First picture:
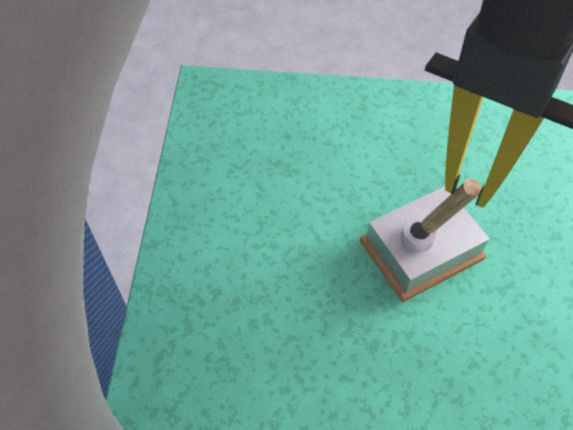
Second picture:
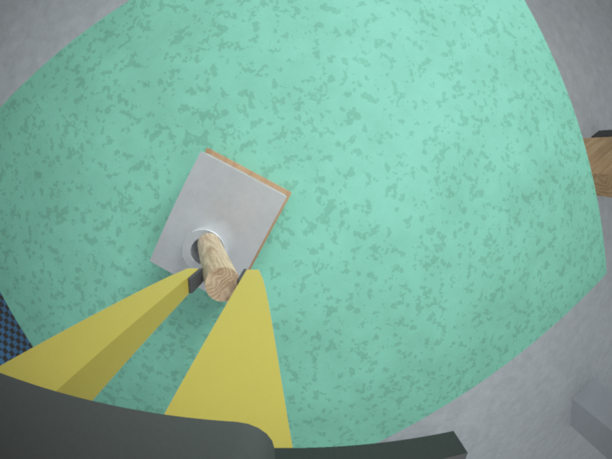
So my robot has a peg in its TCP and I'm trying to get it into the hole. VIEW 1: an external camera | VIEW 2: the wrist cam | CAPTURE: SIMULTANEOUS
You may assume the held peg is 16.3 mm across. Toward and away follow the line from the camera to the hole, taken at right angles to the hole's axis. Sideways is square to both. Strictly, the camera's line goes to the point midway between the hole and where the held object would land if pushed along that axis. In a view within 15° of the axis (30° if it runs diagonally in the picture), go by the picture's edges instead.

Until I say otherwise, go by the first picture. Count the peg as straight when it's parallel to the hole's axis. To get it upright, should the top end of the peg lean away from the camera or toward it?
away

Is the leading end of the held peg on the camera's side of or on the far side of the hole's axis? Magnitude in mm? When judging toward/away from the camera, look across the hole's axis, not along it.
Far side, 6 mm

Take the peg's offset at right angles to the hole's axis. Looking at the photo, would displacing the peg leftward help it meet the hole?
Yes

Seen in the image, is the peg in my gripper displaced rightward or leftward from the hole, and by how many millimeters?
Rightward, 7 mm

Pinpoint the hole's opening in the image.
(419, 230)

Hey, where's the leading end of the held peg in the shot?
(429, 225)

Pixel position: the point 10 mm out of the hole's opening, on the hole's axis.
(421, 224)

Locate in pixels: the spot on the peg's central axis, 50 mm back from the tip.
(453, 204)

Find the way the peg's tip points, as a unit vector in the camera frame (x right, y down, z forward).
[-0.23, 0.39, 0.89]

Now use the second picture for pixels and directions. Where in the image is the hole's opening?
(203, 251)

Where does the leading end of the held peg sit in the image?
(209, 244)

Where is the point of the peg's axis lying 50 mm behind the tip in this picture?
(215, 263)

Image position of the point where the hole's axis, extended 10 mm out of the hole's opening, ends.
(200, 255)

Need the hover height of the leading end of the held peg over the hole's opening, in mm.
6 mm

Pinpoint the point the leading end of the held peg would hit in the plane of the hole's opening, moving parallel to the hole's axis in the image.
(210, 242)

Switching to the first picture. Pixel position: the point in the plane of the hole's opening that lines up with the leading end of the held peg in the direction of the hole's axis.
(428, 228)

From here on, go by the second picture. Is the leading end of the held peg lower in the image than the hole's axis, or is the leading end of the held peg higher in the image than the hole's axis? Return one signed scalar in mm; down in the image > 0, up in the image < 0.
-7
